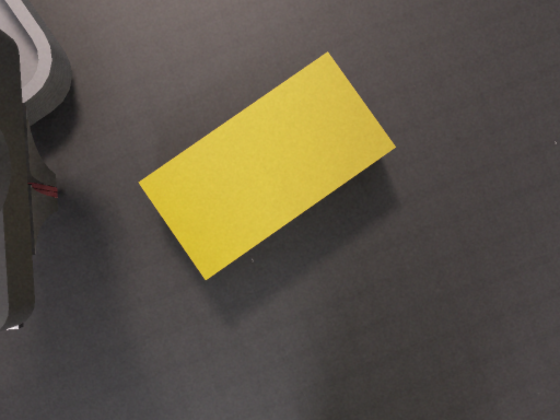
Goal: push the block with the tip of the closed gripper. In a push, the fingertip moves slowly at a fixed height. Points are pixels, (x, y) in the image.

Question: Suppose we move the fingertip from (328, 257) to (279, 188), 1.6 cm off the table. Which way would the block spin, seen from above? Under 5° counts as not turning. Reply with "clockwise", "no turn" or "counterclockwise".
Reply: no turn
